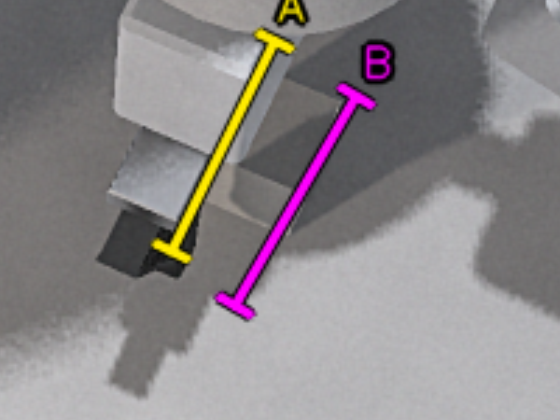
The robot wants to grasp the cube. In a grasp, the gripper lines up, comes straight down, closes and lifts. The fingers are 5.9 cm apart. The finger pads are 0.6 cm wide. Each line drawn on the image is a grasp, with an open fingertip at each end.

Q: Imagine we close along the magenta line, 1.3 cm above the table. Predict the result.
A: It's held firmly, and lifts cleanly.
